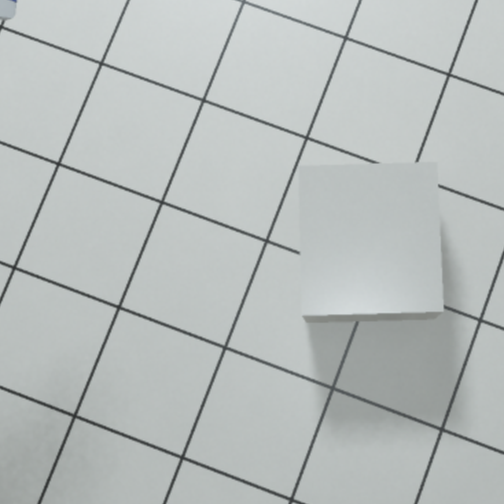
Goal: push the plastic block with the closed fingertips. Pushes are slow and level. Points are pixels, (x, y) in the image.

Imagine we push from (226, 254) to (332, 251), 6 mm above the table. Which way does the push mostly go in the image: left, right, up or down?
right

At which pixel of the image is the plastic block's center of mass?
(369, 245)

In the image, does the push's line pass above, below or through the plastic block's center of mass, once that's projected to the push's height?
Through it

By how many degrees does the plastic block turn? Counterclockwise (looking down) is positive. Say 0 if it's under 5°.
0
